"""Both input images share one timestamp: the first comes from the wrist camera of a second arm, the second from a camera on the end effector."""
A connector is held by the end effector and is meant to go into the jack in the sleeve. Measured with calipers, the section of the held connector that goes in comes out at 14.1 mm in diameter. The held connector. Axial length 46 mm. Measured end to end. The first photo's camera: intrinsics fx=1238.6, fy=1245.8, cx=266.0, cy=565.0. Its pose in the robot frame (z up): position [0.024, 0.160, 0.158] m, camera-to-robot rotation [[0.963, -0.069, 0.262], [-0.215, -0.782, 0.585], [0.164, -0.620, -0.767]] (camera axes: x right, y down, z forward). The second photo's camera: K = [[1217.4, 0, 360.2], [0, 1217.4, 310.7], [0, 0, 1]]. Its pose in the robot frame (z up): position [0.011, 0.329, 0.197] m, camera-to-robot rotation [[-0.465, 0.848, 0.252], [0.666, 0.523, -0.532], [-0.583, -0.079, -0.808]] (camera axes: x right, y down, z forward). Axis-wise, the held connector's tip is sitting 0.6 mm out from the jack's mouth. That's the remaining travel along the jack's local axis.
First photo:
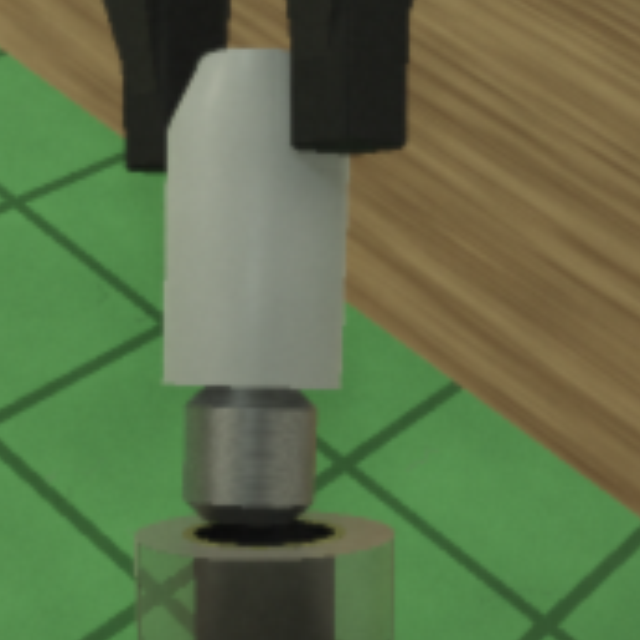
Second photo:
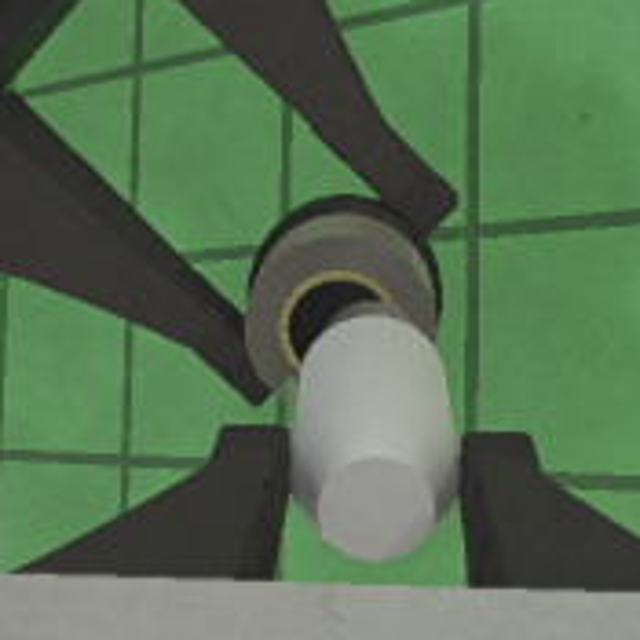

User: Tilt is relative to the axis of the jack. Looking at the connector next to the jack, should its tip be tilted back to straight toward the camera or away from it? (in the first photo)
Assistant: Its tip should be tilted back away from the camera.

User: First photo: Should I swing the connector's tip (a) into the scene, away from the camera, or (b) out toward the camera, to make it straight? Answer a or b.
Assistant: a

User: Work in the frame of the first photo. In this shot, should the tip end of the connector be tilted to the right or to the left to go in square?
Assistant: It should be tilted to the right.

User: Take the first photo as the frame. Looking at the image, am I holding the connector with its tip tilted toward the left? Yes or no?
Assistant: Yes

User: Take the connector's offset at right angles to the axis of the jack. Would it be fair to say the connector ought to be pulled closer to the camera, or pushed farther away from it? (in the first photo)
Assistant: pulled

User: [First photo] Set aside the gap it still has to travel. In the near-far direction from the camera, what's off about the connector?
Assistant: It's too far from the camera.

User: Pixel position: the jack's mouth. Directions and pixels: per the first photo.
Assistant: (264, 532)

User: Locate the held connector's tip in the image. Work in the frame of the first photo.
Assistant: (247, 519)

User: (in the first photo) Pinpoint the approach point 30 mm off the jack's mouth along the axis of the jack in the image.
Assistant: (260, 231)

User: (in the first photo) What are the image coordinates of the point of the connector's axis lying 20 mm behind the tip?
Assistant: (253, 328)

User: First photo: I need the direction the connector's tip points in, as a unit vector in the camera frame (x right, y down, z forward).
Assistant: [-0.03, 0.99, 0.14]

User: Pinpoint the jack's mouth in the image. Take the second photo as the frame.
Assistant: (340, 329)

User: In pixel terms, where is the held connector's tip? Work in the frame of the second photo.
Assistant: (371, 343)

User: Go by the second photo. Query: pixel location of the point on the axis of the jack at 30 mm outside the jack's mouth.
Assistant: (330, 404)

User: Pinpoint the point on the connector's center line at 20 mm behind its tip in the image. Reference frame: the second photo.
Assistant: (373, 403)

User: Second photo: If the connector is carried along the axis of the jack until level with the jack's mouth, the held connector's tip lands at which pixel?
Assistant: (371, 341)

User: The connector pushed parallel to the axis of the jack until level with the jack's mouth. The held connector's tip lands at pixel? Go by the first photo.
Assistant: (247, 524)
